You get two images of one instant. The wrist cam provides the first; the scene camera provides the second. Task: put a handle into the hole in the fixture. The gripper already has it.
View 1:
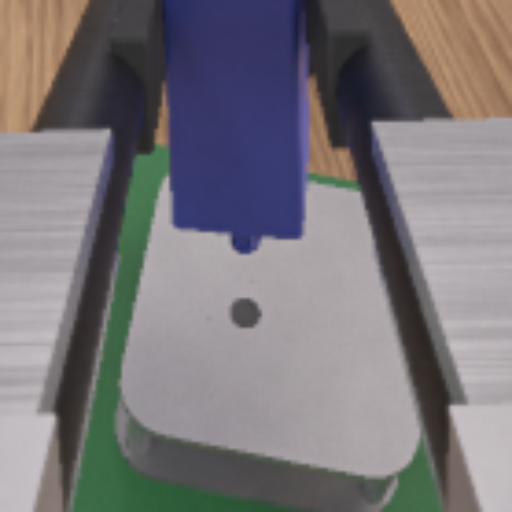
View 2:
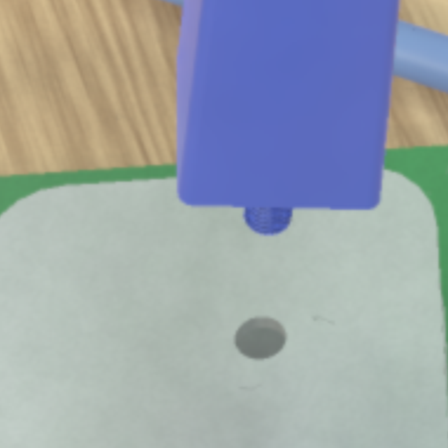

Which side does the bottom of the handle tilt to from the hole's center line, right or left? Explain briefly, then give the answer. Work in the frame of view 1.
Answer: Bottom at [245, 241]
50 mm back along its center line: [238, 51]
If it were straight, that would be at [285, 63]
The difference has a component of 48.9 px left
At about 6.18 px/mm, that's 48.9 / 6.18 = 7.9 mm
Its top leans asin(7.9 / 50) = 9° that way, so its bottom points right
Answer: Right
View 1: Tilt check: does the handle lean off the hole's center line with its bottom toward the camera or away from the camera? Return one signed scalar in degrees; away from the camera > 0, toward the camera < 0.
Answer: -1
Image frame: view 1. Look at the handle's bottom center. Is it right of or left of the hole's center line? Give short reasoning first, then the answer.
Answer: Bottom at [245, 241], hole at [245, 312]
Gap along the axis ≈ 25.0 mm
Pushed straight in, it lands at [229, 310]
Its miss has a component of 15.5 px left
Scale that way ≈ 4.87 px/mm
Offset = 15.5 / 4.87 = 3.2 mm
Answer: Left
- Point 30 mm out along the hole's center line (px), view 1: [265, 228]
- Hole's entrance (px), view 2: [260, 337]
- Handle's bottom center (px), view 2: [267, 216]
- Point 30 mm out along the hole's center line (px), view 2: [236, 194]
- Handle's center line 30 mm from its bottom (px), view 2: [284, 62]
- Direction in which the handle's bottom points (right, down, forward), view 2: [-0.04, 0.56, 0.83]
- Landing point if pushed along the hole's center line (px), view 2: [286, 335]
